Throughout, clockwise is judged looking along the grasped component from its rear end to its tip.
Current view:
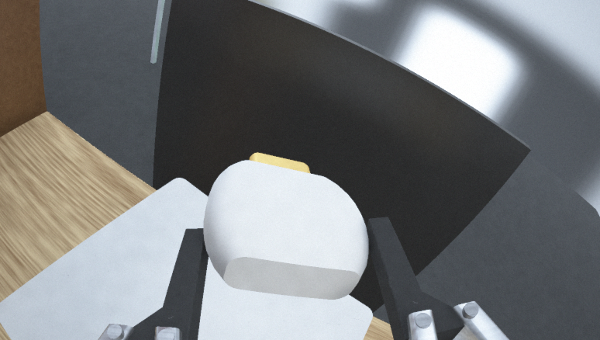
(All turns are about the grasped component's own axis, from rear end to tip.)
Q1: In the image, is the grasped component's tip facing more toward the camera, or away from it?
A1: away

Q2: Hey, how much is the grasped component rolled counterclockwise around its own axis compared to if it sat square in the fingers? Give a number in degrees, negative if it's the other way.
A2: -19
